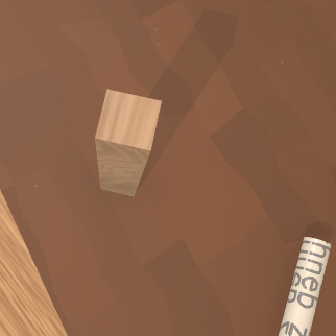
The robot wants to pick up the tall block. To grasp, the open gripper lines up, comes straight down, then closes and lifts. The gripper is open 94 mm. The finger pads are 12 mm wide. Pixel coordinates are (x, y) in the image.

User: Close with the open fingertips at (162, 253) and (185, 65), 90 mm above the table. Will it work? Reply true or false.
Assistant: false
